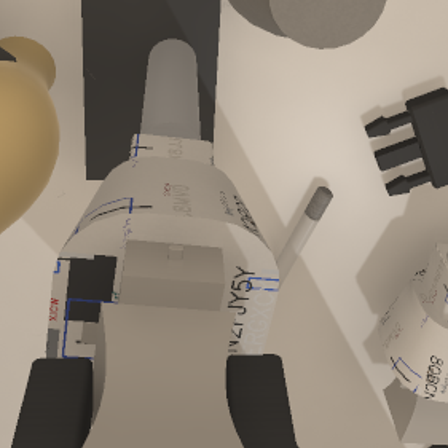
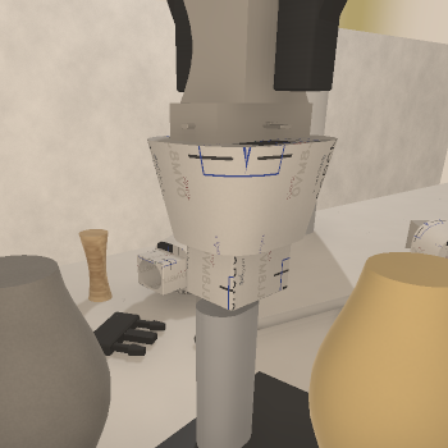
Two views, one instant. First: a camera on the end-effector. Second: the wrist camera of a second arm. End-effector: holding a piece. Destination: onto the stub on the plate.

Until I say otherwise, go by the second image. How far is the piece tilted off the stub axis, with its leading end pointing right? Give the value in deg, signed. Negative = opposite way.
0

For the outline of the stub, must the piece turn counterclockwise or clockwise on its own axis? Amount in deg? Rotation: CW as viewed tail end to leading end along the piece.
6 deg counterclockwise

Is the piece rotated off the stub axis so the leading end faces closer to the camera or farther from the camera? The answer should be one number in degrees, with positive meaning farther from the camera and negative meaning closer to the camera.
0

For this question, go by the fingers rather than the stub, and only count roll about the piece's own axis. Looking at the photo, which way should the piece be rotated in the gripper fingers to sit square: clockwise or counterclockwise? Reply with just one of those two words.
counterclockwise

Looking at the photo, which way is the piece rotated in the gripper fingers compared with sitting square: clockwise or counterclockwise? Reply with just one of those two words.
clockwise

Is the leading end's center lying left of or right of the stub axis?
Right

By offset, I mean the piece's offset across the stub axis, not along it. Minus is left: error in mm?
3.3 mm

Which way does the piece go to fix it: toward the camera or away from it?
Toward the camera, 3.1 mm.

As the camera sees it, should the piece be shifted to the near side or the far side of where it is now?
the near side
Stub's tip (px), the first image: (169, 160)
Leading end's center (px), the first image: (166, 181)
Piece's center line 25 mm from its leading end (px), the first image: (164, 244)
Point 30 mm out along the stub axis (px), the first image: (167, 232)
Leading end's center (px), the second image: (237, 289)
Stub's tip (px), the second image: (227, 302)
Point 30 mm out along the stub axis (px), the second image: (230, 214)
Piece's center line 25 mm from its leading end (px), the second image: (240, 216)
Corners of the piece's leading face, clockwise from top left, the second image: (185, 291), (242, 271), (289, 287), (231, 311)
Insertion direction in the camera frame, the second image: [0.00, 0.91, 0.42]
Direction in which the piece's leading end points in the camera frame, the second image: [0.00, 0.91, 0.42]
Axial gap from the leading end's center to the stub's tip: 3.6 mm
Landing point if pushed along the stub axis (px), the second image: (237, 299)
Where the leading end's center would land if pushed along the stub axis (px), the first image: (166, 173)

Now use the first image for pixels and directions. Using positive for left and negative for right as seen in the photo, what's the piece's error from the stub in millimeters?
+0.8 mm

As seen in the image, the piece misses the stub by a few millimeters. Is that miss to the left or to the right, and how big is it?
To the left, 0.8 mm
